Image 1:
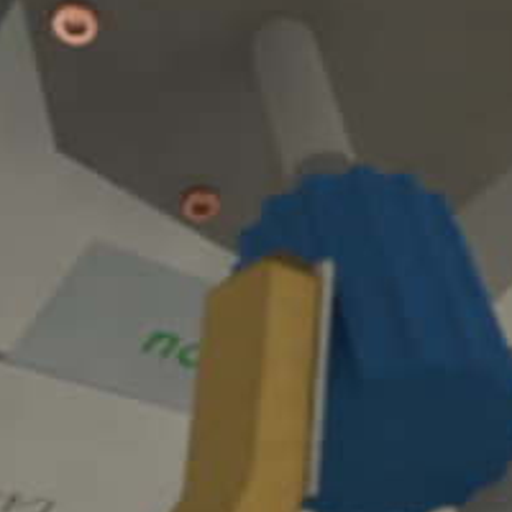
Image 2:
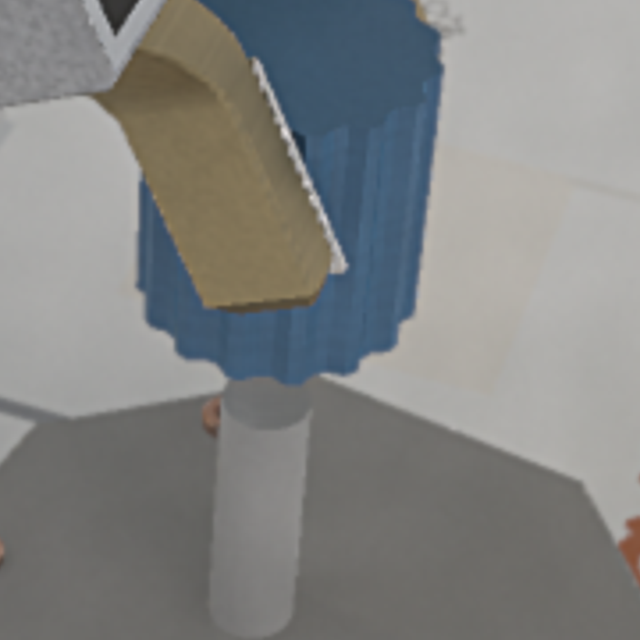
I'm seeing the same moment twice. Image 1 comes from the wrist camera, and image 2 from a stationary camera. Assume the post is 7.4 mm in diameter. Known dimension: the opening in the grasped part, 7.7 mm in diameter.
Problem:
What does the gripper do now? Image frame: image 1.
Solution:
It's lined up and straight, so slide it straight on.
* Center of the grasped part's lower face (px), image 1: (349, 258)
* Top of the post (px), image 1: (324, 180)
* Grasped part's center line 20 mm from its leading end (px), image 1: (398, 418)
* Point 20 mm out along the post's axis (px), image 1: (367, 318)
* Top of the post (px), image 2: (266, 398)
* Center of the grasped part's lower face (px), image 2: (276, 288)
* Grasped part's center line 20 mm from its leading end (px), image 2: (292, 85)
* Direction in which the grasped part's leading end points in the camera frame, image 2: [-0.07, 0.81, 0.58]
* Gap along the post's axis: 0.0119 m
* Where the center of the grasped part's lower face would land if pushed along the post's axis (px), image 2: (268, 398)
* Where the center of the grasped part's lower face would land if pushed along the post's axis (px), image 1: (324, 179)
